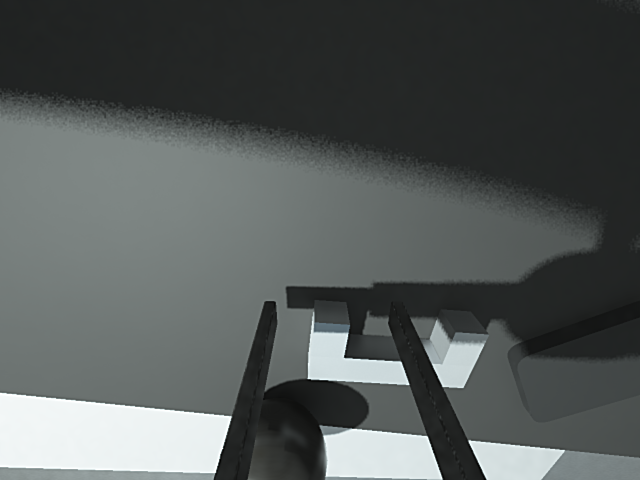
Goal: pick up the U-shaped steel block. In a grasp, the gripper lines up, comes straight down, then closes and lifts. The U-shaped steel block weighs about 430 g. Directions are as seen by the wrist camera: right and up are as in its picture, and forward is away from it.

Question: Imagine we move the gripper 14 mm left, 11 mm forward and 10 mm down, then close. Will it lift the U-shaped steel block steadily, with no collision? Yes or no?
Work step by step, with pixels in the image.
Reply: Open fingertips: (257, 323) and (361, 323)
Their height above the table: 7 mm
Way in: clear.
The fingers overlap it by 12 mm from their tips.
Width at the pads: 19 mm
Once gripped, the pads press on it head-on.
Weight: about 430 g
Center of mass: (388, 350), 42 mm horizontally from the middle of where it's gripped
The pads can hold that.
Answer: Yes

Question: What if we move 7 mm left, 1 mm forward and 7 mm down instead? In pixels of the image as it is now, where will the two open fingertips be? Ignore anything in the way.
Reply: (265, 323) and (376, 323)
